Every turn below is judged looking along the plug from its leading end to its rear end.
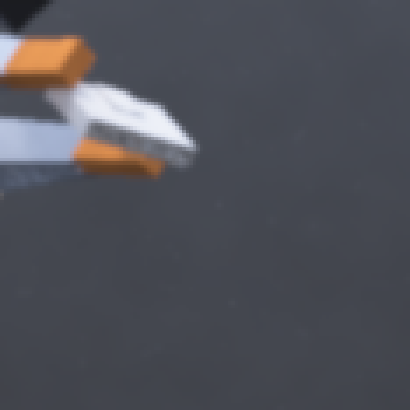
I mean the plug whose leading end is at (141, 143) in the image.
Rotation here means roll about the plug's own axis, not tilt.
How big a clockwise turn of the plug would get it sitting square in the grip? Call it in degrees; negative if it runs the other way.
26
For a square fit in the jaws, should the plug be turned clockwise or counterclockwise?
clockwise
